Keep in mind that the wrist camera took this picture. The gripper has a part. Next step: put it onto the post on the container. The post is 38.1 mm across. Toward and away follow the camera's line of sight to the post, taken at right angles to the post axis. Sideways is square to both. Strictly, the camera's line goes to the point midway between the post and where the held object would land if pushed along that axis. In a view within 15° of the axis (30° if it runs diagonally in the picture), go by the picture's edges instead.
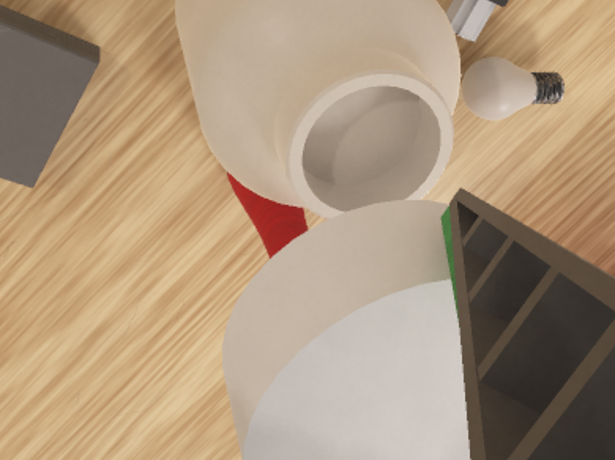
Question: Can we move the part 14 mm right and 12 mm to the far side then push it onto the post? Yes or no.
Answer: No. Swing the part's rear end 2° to the near side, pivoting on its leading end. Then make that move, and slide it straight on.
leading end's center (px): (375, 325)
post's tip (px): (373, 152)
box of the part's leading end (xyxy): [221, 198, 510, 434]
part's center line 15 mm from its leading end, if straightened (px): (411, 406)
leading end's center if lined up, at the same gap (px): (484, 329)
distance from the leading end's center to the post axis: 18 mm
